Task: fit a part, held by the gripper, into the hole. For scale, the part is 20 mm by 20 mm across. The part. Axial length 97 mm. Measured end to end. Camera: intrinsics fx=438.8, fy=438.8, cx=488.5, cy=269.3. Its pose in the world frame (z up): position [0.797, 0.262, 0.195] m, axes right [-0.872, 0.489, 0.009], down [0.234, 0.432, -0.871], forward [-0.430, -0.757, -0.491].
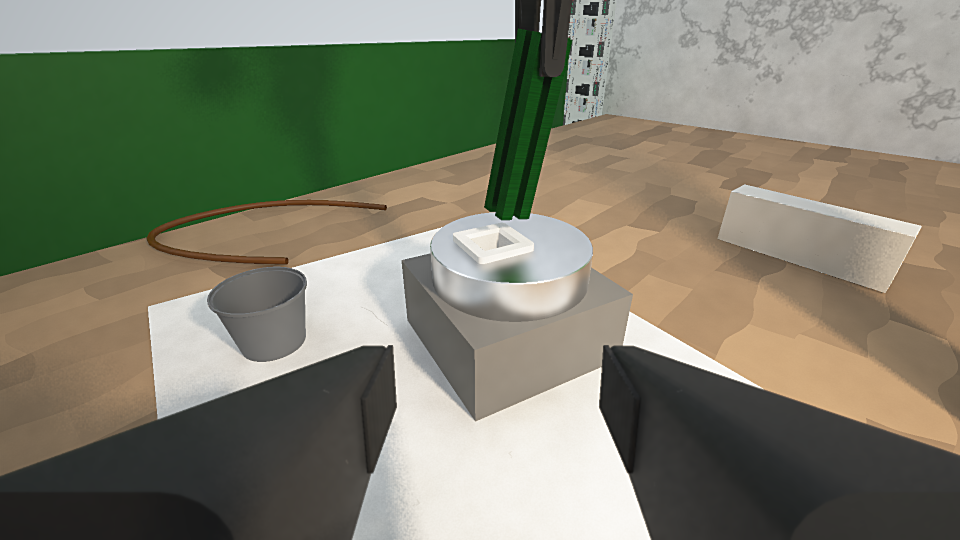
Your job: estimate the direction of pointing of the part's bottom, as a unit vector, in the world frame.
[0.16, -0.06, -0.98]
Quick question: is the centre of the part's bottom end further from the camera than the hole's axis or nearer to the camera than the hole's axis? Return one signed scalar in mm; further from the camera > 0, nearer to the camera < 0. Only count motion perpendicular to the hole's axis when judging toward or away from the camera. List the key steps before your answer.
Bottom at [506, 213], hole at [492, 238]
Gap along the axis ≈ 13.9 mm
Pushed straight in, it lands at [505, 234]
Its miss has a component of 4.8 px further from the camera
Scale that way ≈ 0.69 px/mm
Offset = 4.8 / 0.69 = 7.0 mm
=> +7.0
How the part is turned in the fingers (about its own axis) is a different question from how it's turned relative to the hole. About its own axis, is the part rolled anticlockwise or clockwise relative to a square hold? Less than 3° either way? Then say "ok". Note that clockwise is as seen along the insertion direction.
Anticlockwise
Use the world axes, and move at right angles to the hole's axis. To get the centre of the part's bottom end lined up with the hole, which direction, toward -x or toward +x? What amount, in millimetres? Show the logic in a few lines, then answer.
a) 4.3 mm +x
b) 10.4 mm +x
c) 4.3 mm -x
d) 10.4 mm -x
Move to the right ≈ -7.9 mm, along [-0.86, 0.52, 0.00]
Move further from the camera ≈ -6.9 mm, along [-0.52, -0.86, 0.00]
x: -7.9 × -0.86 + -6.9 × -0.52 = 10.4 mm
=> b
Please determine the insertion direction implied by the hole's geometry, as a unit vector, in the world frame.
[0.00, 0.00, -1.00]
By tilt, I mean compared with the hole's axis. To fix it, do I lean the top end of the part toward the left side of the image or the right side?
Left side
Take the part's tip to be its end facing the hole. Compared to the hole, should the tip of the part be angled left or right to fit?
Right.
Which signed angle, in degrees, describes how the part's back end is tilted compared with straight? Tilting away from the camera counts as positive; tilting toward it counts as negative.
+2°
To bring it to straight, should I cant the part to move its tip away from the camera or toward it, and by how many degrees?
Tip away from the camera, 2°
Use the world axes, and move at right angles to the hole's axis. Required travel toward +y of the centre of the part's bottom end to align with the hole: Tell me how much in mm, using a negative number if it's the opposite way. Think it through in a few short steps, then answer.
Move to the right ≈ -7.9 mm, along [-0.86, 0.52, 0.00]
Move further from the camera ≈ -6.9 mm, along [-0.52, -0.86, 0.00]
y: -7.9 × 0.52 + -6.9 × -0.86 = 1.8 mm
=> +1.8
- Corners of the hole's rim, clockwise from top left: [470, 235], [498, 229], [515, 241], [486, 248]
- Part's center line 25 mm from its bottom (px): [515, 172]
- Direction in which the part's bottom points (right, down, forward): [-0.18, 0.87, 0.46]
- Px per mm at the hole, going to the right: 1.7
